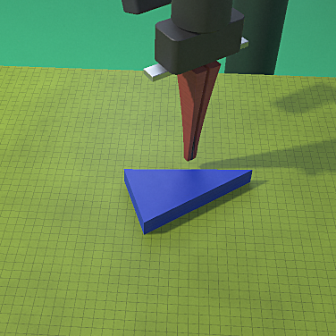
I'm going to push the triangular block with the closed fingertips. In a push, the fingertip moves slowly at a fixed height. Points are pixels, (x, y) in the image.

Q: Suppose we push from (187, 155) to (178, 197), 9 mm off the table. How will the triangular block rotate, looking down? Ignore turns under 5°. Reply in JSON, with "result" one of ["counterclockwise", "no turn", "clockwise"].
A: {"result": "clockwise"}
